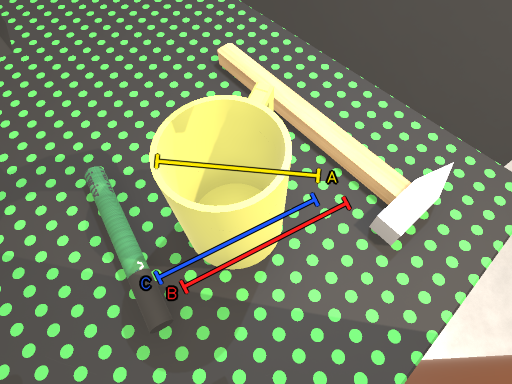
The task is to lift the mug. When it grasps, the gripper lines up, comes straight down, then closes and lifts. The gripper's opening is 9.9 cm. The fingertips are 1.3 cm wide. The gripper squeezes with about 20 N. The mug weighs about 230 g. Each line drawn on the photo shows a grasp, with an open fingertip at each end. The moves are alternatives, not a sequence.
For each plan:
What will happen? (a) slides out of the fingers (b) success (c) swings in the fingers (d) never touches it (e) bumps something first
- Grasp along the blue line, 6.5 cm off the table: a
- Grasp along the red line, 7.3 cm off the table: d
